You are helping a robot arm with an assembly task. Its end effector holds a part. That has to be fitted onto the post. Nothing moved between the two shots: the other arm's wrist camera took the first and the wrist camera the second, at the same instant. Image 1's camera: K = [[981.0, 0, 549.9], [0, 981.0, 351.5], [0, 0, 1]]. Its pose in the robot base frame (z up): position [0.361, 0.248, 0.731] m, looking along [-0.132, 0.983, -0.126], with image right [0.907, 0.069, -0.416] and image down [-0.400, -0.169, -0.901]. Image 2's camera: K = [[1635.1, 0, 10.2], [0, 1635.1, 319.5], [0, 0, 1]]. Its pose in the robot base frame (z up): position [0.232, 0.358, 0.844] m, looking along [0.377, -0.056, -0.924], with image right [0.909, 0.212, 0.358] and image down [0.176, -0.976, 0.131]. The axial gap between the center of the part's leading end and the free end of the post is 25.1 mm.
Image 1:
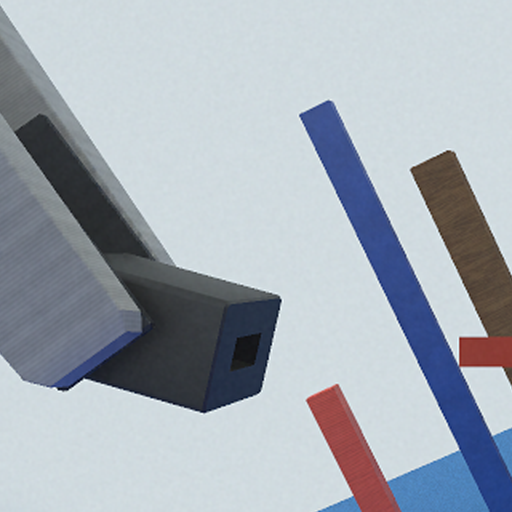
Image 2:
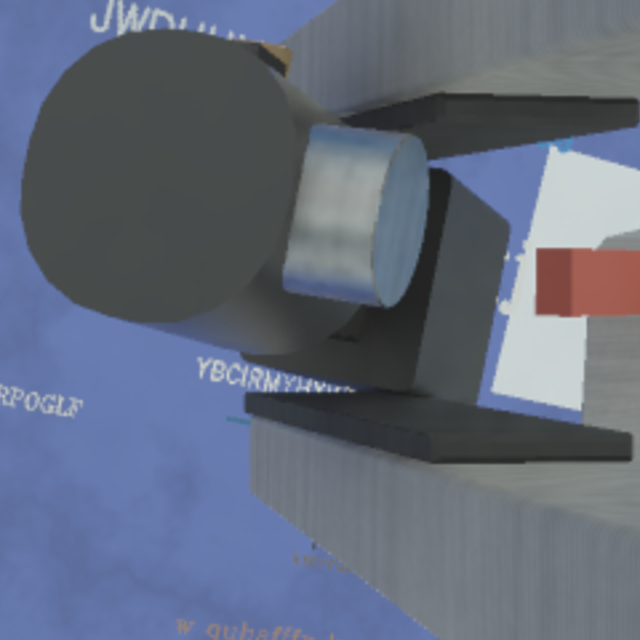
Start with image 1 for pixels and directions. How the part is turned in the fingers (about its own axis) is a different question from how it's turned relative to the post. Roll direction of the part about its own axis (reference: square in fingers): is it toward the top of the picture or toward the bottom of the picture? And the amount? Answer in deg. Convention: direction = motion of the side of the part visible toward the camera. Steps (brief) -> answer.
Across its leading end, its midline runs from [234, 404] to [257, 298]
Square in the fingers, that would run from [230, 405] to [260, 298]
So it's rolled about 8° toward the bottom of the picture
So: down, 8°

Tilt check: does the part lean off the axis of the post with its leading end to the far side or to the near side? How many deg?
near side, 8°

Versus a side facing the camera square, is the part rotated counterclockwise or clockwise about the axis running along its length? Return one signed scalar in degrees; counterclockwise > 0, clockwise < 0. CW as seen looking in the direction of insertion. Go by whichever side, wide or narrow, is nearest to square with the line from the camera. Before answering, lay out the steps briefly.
Across its leading end, its midline runs from [234, 404] to [257, 298]
Square to the camera, that would run from [229, 405] to [262, 299]
So it's rolled about 12° clockwise
So: -12

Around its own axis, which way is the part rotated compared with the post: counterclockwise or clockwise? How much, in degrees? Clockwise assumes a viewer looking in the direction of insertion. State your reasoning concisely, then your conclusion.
Across its leading end, its midline runs from [234, 404] to [257, 298]
Matched to the post, that would run from [231, 405] to [260, 298]
So it's rolled about 7° clockwise
So: clockwise, 7°

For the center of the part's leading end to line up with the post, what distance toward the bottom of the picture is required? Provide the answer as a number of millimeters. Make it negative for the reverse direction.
0.0

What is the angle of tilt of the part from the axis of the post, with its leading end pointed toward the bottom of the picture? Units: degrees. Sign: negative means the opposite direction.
15

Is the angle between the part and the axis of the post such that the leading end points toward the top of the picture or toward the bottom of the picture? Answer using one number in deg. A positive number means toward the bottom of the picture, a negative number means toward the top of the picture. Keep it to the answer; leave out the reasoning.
15
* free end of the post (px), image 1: [460, 351]
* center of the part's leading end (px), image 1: [245, 351]
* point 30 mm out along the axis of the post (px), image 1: [207, 351]
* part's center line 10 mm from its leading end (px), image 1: [167, 329]
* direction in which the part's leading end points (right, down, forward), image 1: [0.96, 0.26, -0.08]
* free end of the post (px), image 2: [553, 282]
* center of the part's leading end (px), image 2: [415, 303]
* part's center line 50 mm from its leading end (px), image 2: [189, 192]
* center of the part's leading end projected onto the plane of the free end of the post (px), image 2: [553, 301]
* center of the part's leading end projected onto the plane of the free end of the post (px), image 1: [459, 351]

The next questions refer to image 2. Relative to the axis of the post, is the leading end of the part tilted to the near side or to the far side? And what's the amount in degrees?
far side, 16°
